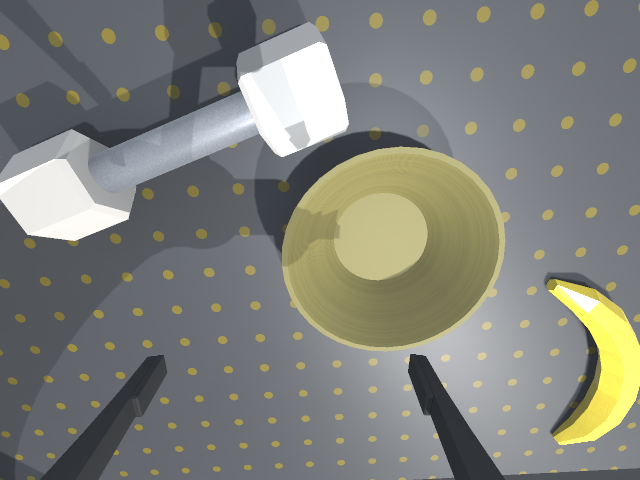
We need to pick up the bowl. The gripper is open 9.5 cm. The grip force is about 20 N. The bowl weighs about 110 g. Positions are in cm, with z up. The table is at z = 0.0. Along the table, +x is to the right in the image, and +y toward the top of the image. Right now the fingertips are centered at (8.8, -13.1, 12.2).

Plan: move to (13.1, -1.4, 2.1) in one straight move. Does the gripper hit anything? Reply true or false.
true

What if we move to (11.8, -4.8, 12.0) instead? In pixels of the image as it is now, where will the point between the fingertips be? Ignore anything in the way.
(378, 142)

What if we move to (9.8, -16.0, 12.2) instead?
(313, 418)
